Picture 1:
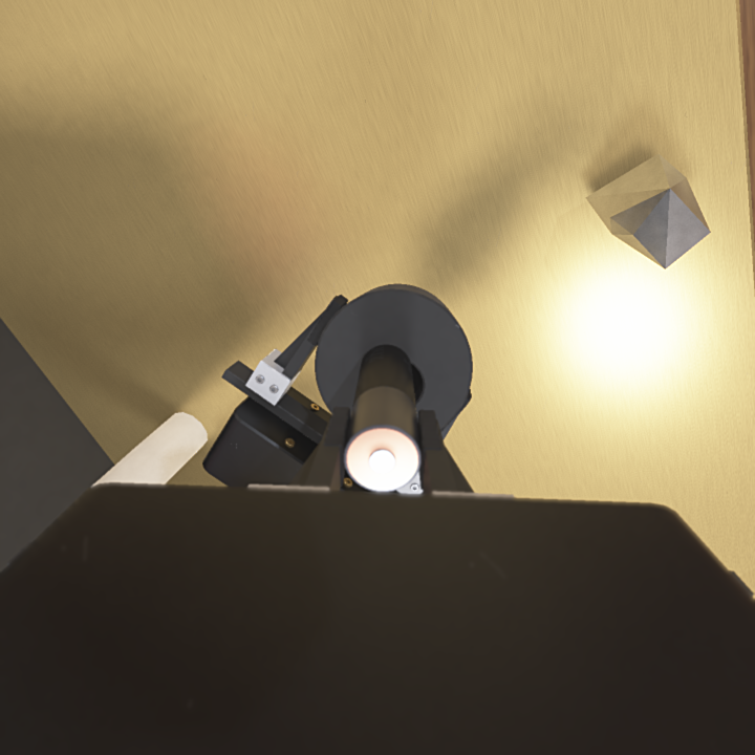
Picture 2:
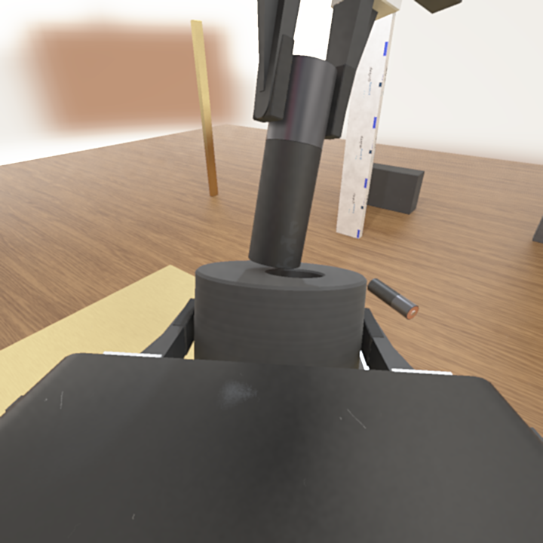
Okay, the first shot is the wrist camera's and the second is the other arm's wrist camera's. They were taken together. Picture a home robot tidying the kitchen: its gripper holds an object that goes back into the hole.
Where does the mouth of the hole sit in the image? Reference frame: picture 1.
(397, 385)
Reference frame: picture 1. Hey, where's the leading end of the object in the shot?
(386, 368)
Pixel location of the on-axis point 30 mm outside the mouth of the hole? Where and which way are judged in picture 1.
(394, 406)
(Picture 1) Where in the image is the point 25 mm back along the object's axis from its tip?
(385, 392)
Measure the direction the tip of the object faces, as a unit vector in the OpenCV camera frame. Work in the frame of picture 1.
[0.02, -0.37, 0.93]
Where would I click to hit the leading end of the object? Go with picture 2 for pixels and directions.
(274, 262)
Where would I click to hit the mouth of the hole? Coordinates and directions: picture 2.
(294, 272)
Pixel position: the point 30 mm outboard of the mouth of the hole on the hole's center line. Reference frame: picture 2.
(299, 193)
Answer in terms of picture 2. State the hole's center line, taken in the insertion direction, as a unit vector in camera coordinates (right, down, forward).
[-0.05, 0.99, 0.15]
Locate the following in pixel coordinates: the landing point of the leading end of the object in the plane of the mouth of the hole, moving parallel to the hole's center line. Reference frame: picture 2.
(273, 270)
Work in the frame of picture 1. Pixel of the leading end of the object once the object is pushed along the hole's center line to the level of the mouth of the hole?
(386, 366)
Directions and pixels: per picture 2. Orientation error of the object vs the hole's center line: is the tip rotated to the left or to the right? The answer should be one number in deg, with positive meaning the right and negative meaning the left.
-7
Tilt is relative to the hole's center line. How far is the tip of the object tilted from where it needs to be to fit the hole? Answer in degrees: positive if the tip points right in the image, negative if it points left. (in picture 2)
-7°
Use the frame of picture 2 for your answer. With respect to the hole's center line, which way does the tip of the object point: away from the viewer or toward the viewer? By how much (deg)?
5° away
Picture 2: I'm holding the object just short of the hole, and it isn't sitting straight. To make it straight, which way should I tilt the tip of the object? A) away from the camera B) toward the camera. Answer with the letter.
B
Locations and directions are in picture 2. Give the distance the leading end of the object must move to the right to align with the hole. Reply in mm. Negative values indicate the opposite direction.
8
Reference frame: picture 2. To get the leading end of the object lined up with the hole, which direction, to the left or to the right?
Right
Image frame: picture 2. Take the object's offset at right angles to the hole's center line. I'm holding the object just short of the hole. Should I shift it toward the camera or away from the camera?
I should shift it toward the camera.
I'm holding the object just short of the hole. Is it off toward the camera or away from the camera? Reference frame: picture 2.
It's off away from the camera.
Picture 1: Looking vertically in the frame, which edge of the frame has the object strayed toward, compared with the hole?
The top edge
